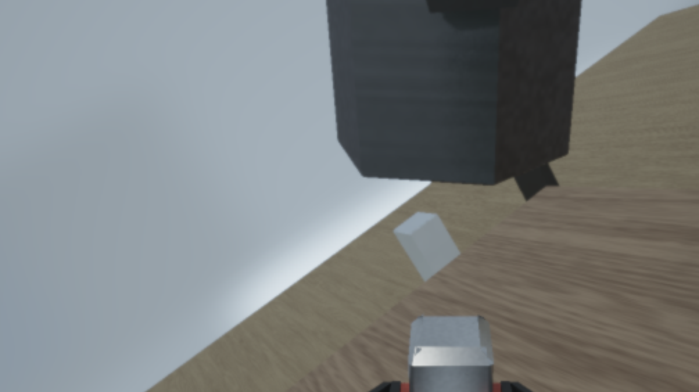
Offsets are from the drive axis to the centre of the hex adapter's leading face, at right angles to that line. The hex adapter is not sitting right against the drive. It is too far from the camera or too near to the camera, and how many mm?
Too near to the camera, by 2.6 mm.
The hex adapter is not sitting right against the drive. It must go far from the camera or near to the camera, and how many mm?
Far from the camera, by 2.6 mm.
